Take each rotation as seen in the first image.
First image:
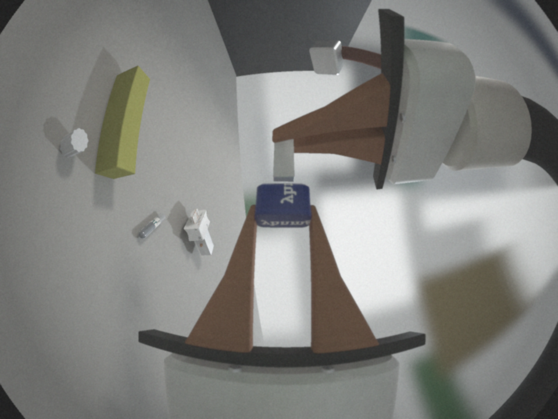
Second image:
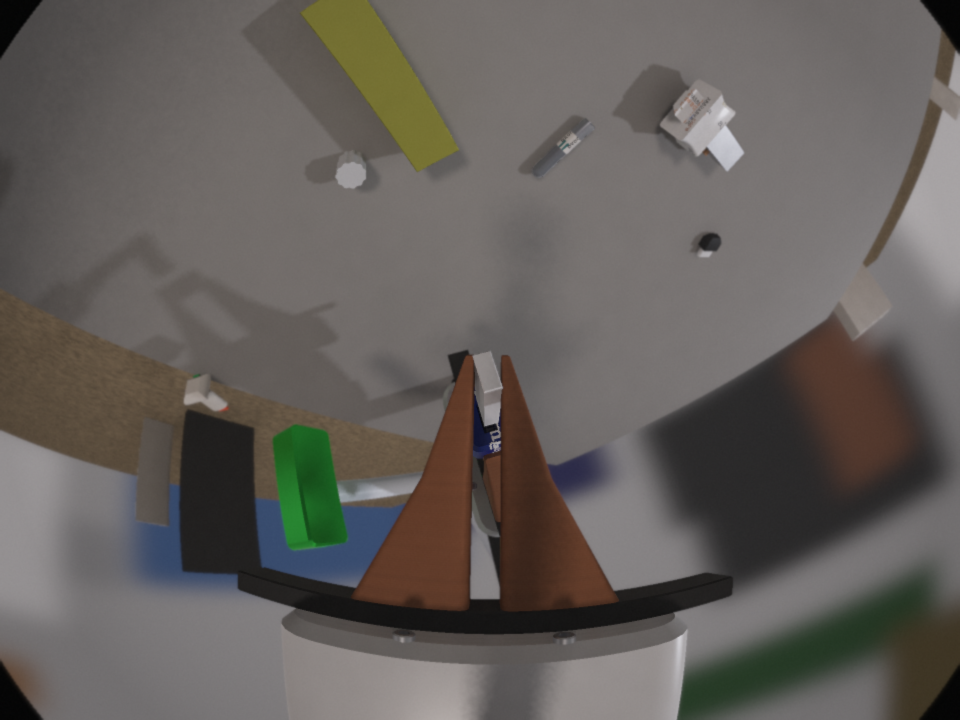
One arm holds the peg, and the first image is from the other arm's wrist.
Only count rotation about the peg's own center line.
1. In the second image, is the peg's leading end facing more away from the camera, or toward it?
Away
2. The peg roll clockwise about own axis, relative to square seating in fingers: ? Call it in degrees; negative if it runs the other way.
16.9
